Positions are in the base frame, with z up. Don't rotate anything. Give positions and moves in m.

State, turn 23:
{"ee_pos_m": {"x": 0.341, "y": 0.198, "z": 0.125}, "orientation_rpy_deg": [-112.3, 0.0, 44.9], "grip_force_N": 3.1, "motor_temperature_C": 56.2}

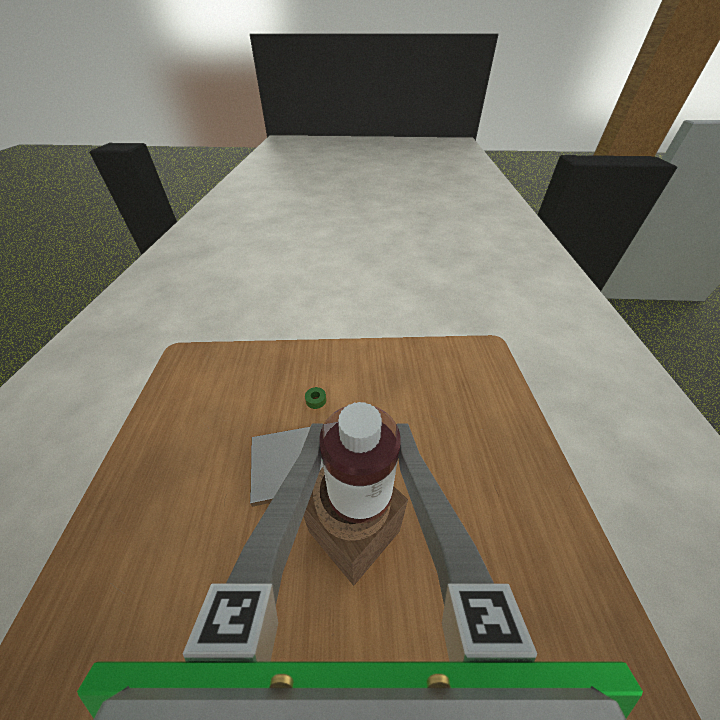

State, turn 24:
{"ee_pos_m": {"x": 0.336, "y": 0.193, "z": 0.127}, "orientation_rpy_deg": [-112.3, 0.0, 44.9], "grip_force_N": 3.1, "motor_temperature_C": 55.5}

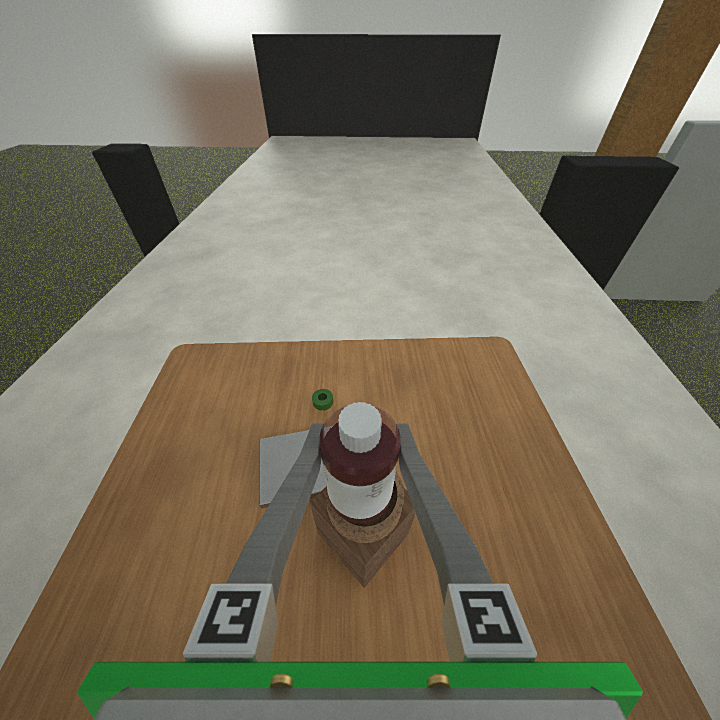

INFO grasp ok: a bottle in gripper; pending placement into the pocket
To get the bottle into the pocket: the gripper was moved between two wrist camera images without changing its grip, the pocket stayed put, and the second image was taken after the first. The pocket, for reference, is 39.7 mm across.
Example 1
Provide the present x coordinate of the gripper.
0.336 m
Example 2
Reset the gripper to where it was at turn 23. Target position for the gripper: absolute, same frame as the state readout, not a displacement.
{"x": 0.341, "y": 0.198, "z": 0.125}
